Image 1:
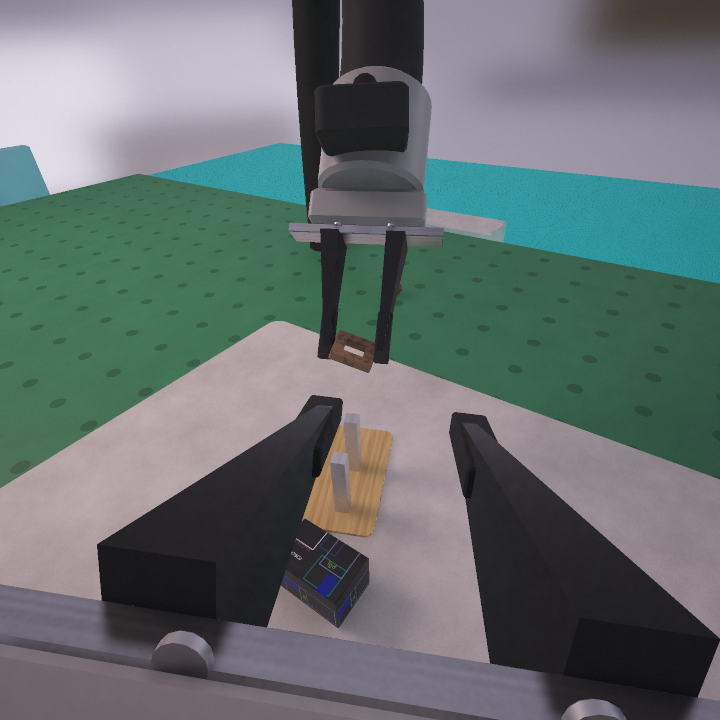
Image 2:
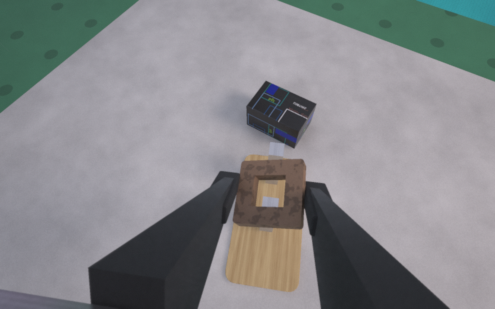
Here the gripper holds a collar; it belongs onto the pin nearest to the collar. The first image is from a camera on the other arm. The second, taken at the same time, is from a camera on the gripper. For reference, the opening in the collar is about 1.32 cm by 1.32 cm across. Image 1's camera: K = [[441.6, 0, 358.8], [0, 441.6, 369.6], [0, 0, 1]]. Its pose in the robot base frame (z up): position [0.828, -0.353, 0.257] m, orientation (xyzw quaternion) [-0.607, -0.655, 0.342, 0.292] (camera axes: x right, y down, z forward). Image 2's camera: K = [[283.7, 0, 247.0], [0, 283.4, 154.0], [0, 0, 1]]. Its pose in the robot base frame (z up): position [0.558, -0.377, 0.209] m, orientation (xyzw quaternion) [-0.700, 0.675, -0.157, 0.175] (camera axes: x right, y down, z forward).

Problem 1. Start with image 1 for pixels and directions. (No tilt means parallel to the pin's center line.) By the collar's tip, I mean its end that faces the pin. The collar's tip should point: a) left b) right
b
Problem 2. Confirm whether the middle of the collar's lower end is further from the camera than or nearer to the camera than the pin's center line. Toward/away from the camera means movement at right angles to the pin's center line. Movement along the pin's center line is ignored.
Further
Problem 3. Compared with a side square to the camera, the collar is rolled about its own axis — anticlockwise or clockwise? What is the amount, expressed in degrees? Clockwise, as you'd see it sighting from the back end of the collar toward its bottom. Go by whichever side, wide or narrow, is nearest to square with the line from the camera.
1° anticlockwise
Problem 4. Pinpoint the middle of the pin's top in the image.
(351, 418)
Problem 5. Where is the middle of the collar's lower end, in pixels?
(352, 354)
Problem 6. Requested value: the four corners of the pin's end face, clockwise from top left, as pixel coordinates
(346, 412), (359, 414), (356, 423), (343, 421)
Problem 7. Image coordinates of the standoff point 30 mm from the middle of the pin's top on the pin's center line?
(349, 383)
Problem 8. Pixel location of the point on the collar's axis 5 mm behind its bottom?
(355, 348)
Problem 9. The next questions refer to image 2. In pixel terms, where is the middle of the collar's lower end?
(272, 195)
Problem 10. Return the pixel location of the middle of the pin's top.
(270, 204)
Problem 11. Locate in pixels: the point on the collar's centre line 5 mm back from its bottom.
(268, 190)
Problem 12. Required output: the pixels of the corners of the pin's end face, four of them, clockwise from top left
(263, 196), (278, 198), (277, 213), (261, 211)
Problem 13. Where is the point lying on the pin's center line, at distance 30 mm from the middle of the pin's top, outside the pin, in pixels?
(273, 186)
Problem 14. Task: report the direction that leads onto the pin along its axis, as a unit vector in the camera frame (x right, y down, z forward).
[0.02, 0.46, 0.89]
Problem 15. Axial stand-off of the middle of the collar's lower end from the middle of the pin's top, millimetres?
46 mm
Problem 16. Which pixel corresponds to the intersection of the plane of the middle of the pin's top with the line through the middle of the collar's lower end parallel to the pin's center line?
(267, 222)
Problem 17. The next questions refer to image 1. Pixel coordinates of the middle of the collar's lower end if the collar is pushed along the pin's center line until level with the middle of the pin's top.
(355, 408)
